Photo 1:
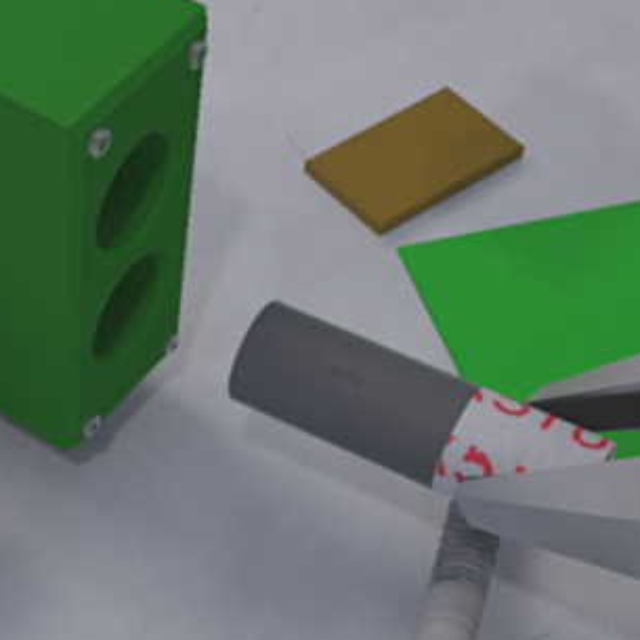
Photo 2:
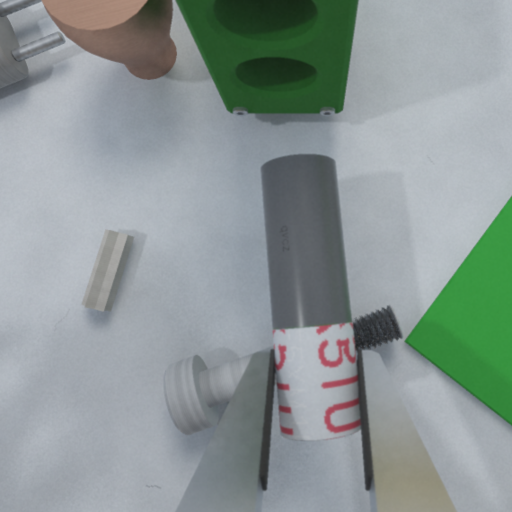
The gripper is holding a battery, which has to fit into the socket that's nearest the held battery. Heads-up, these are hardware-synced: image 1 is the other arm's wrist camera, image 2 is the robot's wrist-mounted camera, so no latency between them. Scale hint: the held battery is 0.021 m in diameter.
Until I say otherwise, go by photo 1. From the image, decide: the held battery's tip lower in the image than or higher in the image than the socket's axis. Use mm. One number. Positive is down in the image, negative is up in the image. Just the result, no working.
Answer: -4.9

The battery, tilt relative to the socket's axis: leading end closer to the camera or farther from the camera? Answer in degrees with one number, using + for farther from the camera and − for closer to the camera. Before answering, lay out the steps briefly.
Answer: If it were straight, the battery would be seen about 72° from end-on
It's seen about 74° from end-on
Its tail end leans 74 - 72 = 2° farther from the camera, so its leading end points closer to the camera
Final answer: -2

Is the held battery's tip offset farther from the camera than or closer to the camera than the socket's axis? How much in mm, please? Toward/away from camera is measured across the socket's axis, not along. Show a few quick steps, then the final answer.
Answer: Photo 1: leading end at x=252, y=349, socket at x=131, y=311
Photo 2: leading end at x=298, y=165, socket at x=276, y=79
Let g be the gap along the axis, d the offset away from photo 1's camera, and s the offset downward in photo 1
s ≈ -4.9 mm
In photo 1 it looks 24.7 mm out along the axis: 0.92 g + 0.39 d = 24.7
In photo 2 it looks 6.3 mm across the axis (right is positive): 0.69 d - 0.72 s = 6.3
Solving: g = 25.1 mm, d = 4.0 mm
Final answer: 4.0 mm farther

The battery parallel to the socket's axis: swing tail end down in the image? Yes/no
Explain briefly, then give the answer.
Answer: Leading end at x=252, y=349
50 mm back along its center line: x=488, y=452
If it were straight, that would be at x=475, y=472
The difference has a component of 24.1 px up in the image
At about 5.54 px/mm, that's 24.1 / 5.54 = 4.4 mm
Its tail end leans asin(4.4 / 50) = 5° that way, so its leading end points down in the image
Final answer: yes
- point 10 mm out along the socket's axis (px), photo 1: x=171, y=333
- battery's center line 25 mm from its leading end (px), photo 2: x=306, y=254
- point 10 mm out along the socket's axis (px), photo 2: x=276, y=113
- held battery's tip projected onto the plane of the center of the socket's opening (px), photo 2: x=298, y=79
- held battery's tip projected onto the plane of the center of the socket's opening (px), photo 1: x=150, y=292
